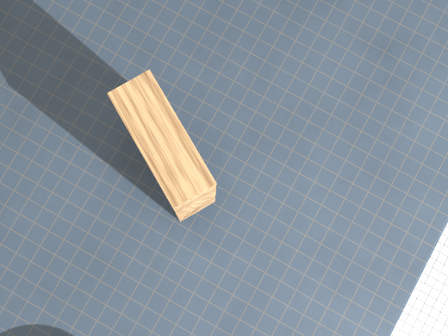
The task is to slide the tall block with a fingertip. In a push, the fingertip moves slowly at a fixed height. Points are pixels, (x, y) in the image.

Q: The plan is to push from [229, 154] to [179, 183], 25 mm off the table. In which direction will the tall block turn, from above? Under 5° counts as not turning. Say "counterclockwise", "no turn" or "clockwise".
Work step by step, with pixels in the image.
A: In the image, it goes mostly left.
The center of mass is at [166, 153]. Projected to the push's height, it's at [168, 159].
The push's line passes below the center of mass.
Pushing left, below the center of mass, turns it clockwise.
Answer: clockwise
